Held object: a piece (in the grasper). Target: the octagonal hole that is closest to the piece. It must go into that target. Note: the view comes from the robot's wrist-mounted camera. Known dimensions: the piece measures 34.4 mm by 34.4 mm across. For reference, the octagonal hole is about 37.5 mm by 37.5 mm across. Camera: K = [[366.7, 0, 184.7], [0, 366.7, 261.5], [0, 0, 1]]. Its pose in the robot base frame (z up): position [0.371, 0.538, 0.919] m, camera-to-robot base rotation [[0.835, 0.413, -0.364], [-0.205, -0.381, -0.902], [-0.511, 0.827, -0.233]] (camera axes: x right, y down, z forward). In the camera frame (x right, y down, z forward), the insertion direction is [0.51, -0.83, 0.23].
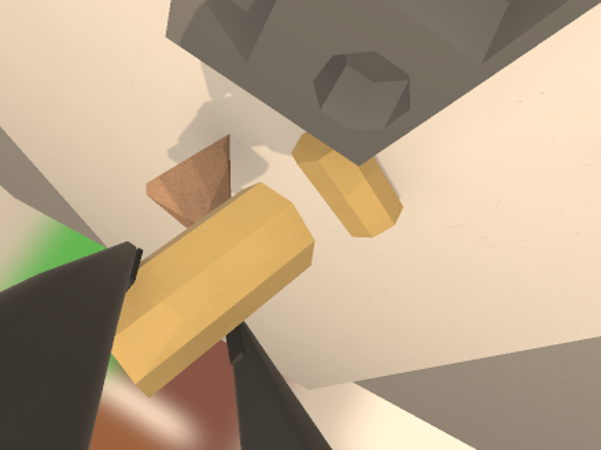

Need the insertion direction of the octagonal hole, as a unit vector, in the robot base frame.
[0.00, 0.00, -1.00]
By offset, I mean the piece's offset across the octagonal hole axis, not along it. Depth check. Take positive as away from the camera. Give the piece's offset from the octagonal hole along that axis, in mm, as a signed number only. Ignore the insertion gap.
-3.5
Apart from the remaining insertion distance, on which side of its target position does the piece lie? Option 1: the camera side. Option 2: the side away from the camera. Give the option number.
1
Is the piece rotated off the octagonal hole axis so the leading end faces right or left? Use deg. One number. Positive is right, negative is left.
20.9
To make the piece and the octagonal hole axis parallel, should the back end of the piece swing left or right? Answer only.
Right
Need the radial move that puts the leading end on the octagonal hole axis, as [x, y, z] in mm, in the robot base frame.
[2.5, -4.0, 0.0]
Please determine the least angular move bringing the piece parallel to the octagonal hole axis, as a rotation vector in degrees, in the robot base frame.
[9, 20, 0]
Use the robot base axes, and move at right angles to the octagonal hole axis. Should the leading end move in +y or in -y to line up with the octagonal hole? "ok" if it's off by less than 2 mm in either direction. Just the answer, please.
-y
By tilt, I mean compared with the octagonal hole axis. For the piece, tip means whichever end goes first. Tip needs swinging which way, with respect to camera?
Toward the camera.
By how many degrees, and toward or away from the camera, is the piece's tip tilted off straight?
4.7 degrees, away from the camera.
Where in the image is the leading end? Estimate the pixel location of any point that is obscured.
(275, 226)
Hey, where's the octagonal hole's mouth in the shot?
(359, 94)
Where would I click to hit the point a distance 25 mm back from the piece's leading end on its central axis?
(223, 266)
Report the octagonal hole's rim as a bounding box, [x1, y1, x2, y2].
[314, 51, 410, 129]
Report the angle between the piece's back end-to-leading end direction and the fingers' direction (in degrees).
63.5
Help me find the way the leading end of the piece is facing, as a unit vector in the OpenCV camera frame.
[0.78, -0.58, 0.23]
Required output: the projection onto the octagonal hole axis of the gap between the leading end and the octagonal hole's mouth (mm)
71.5
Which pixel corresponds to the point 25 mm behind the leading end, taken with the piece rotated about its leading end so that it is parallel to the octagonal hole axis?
(242, 284)
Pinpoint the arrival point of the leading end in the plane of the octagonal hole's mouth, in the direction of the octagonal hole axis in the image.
(355, 85)
